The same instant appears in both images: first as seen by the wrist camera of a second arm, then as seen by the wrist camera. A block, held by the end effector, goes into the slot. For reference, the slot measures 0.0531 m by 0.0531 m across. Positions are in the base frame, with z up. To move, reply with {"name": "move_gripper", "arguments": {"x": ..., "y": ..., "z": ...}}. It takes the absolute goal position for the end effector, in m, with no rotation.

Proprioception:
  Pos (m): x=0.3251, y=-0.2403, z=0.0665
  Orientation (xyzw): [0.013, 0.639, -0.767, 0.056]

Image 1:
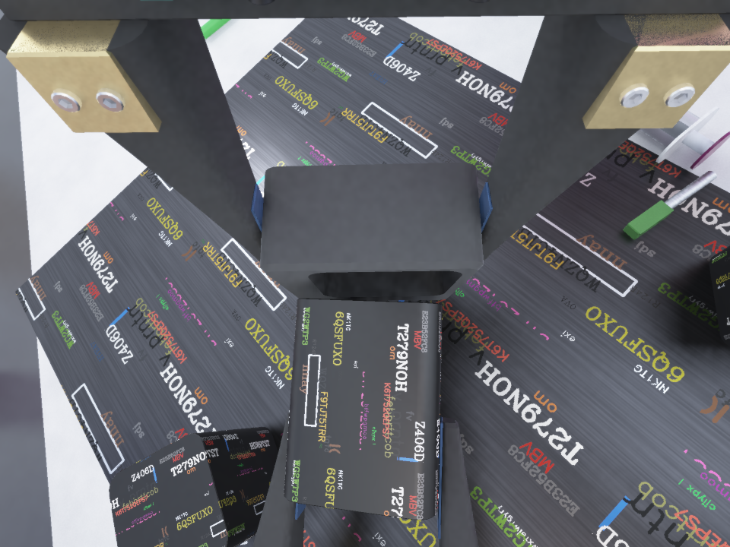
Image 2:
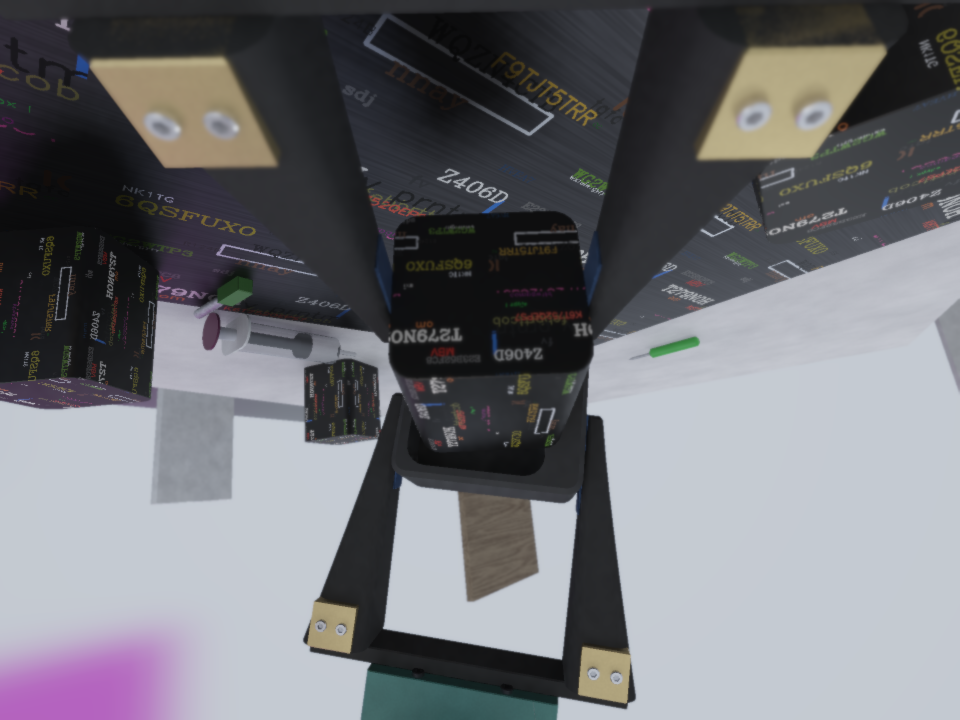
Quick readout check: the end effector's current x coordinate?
0.3251 m
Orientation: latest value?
[0.013, 0.639, -0.767, 0.056]
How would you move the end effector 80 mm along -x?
{"name": "move_gripper", "arguments": {"x": 0.2451, "y": -0.2403, "z": 0.0665}}
